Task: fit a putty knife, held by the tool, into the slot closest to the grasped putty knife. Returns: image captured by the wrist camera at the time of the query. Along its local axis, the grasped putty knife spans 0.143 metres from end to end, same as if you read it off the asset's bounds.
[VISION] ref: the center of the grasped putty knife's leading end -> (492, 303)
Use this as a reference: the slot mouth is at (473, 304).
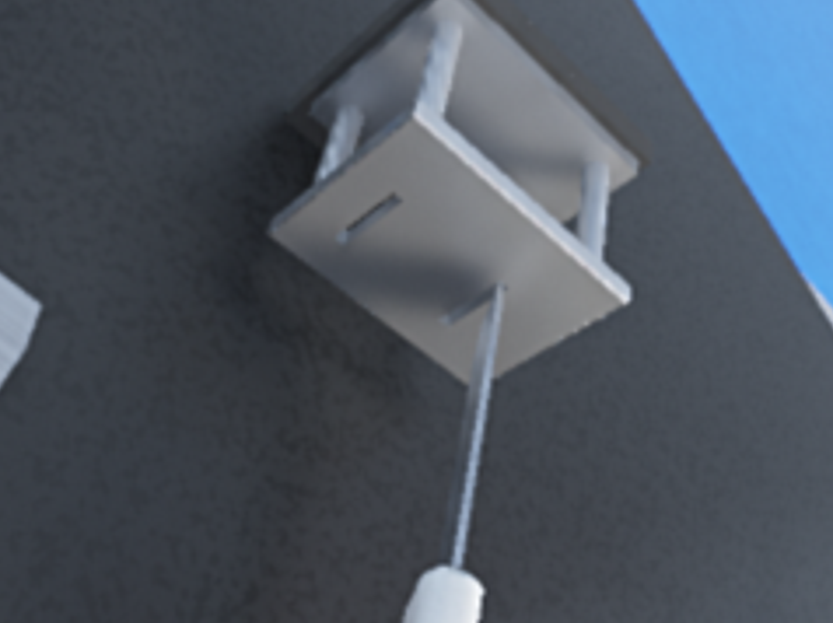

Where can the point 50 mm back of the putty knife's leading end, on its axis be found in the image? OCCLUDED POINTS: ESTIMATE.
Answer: (451, 545)
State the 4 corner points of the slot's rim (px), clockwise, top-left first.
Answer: (439, 319), (499, 281), (508, 288), (448, 326)
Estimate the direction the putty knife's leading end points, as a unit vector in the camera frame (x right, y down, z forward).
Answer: [0.15, -0.77, 0.62]
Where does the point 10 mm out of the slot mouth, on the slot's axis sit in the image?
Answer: (465, 345)
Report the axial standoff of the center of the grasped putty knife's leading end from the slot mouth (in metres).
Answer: 0.0026 m
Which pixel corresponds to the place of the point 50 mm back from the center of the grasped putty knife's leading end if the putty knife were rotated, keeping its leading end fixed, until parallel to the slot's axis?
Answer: (451, 545)
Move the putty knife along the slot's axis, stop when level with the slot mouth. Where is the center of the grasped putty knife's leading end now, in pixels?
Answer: (494, 293)
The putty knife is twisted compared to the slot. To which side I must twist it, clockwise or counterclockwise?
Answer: Clockwise
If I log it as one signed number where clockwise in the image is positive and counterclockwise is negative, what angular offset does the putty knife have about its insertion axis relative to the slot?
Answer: -30°
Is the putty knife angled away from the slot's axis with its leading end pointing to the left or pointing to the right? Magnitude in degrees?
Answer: 0°
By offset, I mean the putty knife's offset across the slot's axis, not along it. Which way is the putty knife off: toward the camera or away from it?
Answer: Toward the camera, 3.6 mm.
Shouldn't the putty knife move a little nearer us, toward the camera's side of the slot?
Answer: No
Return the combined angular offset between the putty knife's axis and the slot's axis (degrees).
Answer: 0°
